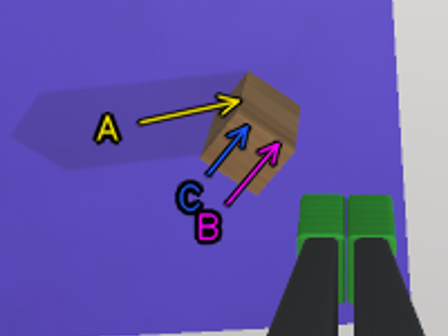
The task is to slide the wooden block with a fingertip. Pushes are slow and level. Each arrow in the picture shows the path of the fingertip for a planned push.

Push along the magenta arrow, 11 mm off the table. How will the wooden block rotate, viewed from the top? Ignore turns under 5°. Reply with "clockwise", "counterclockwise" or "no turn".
counterclockwise
